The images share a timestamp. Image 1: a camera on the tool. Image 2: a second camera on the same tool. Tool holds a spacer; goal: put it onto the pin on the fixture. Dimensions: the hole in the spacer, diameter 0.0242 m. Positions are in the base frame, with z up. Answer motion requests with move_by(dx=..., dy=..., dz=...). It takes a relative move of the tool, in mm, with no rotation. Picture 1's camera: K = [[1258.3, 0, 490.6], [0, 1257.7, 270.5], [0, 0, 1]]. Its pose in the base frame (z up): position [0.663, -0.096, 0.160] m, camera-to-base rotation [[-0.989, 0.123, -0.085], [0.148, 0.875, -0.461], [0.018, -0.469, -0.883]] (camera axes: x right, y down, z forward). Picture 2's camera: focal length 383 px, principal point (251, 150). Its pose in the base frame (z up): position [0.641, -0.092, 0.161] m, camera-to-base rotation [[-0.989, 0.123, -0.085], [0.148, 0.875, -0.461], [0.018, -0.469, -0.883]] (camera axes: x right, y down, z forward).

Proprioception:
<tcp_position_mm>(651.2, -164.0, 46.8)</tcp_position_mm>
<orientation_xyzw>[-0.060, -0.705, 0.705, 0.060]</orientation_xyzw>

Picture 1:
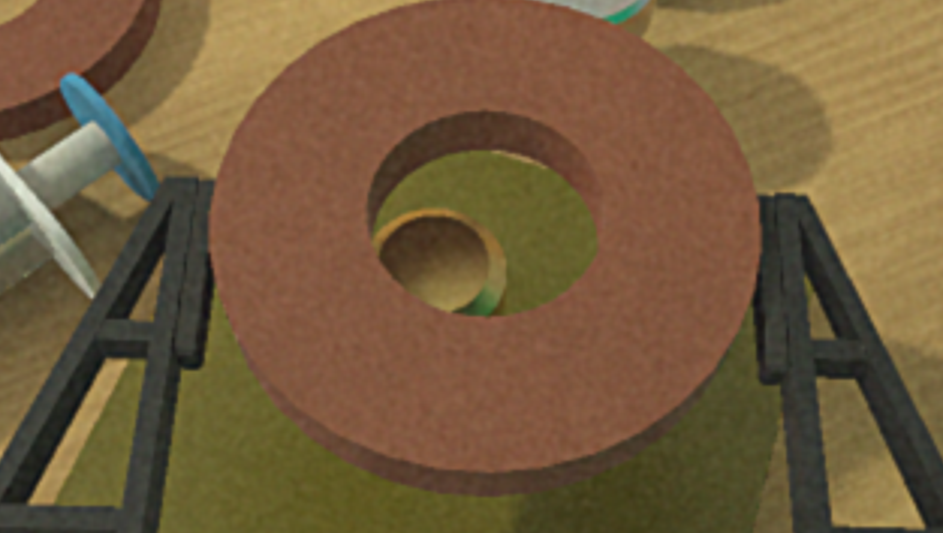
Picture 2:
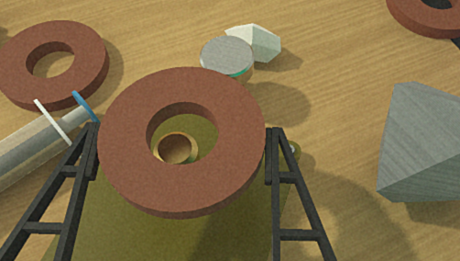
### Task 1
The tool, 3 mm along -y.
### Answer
move_by(dx=0.0, dy=-3.0, dz=0.0)
